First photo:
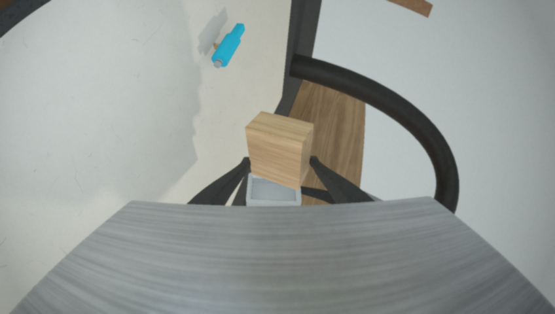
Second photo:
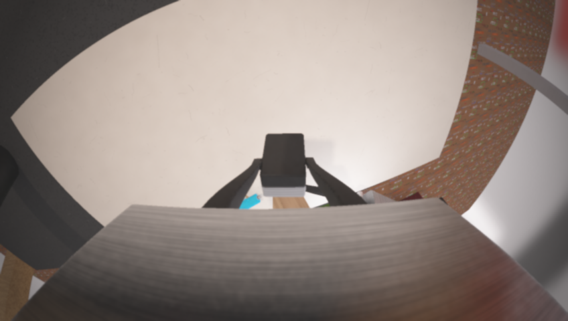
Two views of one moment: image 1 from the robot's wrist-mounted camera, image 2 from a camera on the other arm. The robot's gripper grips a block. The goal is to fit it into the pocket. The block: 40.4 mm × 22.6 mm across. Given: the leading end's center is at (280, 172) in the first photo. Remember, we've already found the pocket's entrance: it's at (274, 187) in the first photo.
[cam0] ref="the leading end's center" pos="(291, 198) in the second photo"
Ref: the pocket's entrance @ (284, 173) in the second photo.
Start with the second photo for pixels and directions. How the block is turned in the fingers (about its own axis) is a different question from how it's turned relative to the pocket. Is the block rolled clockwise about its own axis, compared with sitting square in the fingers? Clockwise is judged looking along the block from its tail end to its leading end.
yes

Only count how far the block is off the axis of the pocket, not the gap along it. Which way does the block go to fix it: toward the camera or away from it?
Away from the camera, 3 mm.

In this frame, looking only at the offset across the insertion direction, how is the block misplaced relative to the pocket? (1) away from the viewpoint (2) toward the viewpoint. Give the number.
2

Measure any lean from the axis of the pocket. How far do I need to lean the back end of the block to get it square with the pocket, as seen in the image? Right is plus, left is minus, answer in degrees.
5°

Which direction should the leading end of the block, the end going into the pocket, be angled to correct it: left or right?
left

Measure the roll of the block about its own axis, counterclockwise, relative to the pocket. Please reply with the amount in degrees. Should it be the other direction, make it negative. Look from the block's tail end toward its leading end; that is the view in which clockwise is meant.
-26

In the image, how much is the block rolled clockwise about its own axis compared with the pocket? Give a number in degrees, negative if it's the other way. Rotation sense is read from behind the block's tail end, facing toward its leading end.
26

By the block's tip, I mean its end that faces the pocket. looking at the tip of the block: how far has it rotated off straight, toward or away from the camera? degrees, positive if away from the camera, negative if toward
-6°

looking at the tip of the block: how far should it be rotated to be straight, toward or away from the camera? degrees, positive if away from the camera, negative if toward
+6°
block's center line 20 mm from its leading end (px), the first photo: (280, 154)
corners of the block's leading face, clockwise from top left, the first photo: (264, 156), (308, 170), (298, 190), (251, 174)
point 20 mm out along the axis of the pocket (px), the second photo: (285, 188)
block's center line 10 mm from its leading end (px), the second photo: (291, 203)
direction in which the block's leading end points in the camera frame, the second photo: [0.04, -0.65, -0.76]
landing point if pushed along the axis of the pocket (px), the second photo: (291, 175)
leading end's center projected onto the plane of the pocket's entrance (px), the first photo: (277, 192)

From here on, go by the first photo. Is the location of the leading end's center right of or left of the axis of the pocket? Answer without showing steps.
right

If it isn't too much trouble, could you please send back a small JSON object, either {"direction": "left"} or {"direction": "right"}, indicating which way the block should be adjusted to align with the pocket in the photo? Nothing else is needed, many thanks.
{"direction": "left"}

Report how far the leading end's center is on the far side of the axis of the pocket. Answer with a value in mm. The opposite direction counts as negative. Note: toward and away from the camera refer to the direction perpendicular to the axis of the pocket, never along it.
-5

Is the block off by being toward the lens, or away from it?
Toward the lens, 5 mm.
